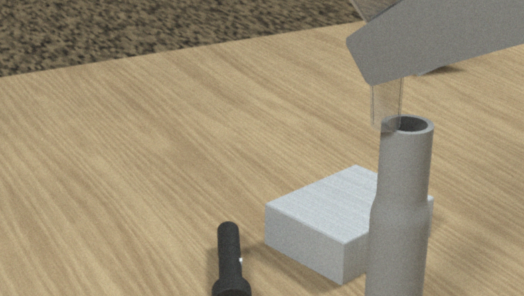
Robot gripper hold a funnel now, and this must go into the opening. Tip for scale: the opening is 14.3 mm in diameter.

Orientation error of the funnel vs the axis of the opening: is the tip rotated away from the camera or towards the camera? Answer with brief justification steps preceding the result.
If it were straight, the funnel would be seen about 68° from end-on
It's seen about 60° from end-on
Its top leans 68 - 60 = 8° towards the camera, so its tip points away from the camera
So: Away
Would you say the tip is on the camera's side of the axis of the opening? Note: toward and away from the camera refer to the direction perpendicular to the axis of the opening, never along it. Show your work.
Tip at (385, 124), opening at (407, 123)
Gap along the axis ≈ 0.9 mm
Pushed straight in, it lands at (385, 127)
Its miss has a component of 4.9 px towards the camera
Scale that way ≈ 1.08 px/mm
Offset = 4.9 / 1.08 = 4.5 mm
So: Yes
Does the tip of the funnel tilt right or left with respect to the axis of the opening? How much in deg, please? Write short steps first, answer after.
Tip at (385, 124)
30 mm back along its center line: (387, 47)
If it were straight, that would be at (391, 42)
The difference has a component of 3.2 px left
At about 3.01 px/mm, that's 3.2 / 3.01 = 1.1 mm
Its top leans asin(1.1 / 30) = 2° that way, so its tip points right
So: 2° right
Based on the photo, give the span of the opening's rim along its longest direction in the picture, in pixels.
41
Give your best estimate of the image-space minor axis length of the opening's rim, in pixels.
15
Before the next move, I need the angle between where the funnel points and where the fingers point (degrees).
58
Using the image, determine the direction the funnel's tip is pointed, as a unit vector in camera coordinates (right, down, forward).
[0.05, 0.84, 0.53]
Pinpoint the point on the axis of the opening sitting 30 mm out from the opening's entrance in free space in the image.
(414, 42)
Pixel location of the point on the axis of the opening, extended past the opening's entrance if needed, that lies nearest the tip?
(407, 121)
